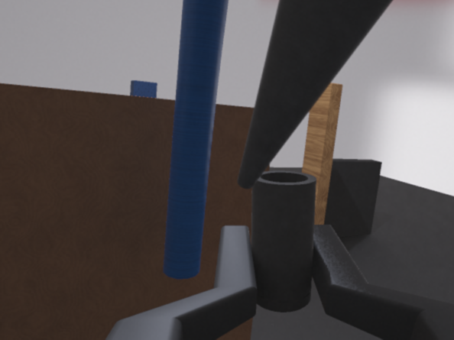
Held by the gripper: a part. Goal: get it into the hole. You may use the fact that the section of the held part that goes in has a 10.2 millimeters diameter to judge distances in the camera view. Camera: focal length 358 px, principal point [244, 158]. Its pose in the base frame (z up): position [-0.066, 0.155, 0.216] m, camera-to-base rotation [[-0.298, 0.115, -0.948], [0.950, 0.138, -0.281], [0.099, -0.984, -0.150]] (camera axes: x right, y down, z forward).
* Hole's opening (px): [284, 177]
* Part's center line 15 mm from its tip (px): [294, 77]
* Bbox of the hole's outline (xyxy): [260, 172, 308, 182]
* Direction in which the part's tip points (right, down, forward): [-0.32, 0.73, 0.61]
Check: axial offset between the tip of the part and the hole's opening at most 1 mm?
No
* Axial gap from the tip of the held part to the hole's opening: 0.010 m
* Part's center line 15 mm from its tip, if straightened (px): [246, 56]
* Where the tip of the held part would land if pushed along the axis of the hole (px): [244, 256]
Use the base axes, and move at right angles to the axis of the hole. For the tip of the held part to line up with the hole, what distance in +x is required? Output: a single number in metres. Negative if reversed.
-0.048
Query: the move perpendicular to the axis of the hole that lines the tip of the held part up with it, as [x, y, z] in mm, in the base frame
[-47.6, -4.4, 1.6]
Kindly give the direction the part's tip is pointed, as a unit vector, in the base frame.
[-0.40, -0.37, -0.84]
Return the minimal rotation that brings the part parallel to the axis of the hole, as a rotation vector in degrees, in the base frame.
[27, -22, -3]
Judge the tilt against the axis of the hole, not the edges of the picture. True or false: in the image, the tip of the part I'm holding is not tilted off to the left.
False
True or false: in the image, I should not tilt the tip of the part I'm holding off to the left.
True
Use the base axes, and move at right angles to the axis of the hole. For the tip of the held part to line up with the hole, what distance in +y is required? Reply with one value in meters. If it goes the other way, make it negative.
-0.004
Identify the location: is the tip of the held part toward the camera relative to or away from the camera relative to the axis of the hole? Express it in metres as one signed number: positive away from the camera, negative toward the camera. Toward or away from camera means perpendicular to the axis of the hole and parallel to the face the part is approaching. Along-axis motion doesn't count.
-0.047
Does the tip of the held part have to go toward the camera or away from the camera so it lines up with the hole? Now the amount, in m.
0.047 m away
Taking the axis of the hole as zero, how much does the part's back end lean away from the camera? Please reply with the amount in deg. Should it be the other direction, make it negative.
-29
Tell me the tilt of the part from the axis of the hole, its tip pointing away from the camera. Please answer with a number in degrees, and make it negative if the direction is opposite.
29
